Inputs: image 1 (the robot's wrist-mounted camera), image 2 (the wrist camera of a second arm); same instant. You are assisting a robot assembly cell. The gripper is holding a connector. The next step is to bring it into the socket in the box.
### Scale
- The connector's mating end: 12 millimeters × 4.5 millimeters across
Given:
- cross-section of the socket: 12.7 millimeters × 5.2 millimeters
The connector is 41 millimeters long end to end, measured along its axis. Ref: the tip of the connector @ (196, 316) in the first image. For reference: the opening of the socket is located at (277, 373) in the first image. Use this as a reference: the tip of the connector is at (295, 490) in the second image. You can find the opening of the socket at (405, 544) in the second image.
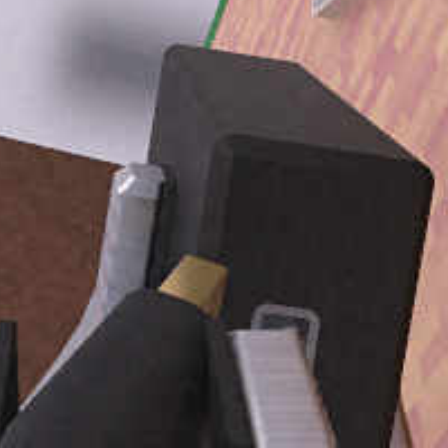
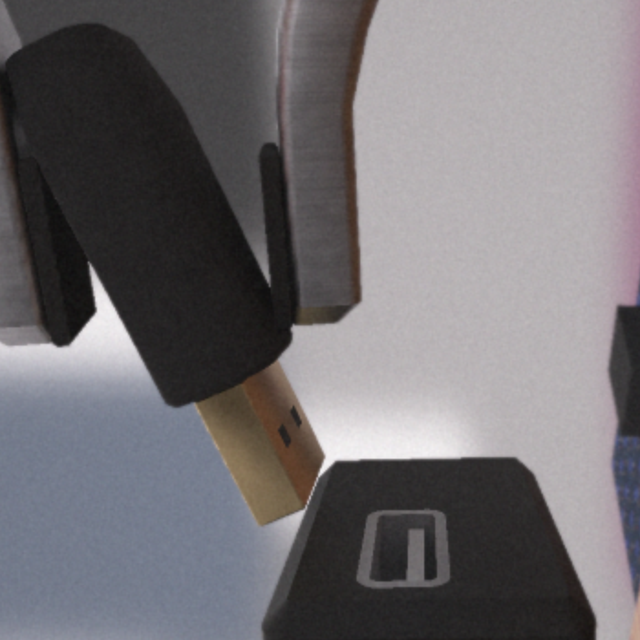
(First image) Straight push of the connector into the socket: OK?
No. Swing the connector's back end 21° right and 10° farther from the camera, pivoting on its tip. Move the connector 6.0 mm right and 10.0 mm farther from the camera. Then guide it straight in.

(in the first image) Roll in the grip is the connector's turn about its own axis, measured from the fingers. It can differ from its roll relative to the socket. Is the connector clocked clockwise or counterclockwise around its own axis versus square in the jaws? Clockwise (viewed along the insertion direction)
Clockwise
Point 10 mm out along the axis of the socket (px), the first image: (300, 429)
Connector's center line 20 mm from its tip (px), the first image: (132, 412)
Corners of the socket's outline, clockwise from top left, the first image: (263, 311), (311, 319), (291, 435), (243, 428)
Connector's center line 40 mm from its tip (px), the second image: (78, 62)
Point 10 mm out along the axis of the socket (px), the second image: (402, 429)
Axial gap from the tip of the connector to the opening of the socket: 2.7 mm
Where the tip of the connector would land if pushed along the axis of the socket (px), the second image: (297, 517)
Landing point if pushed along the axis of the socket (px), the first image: (193, 304)
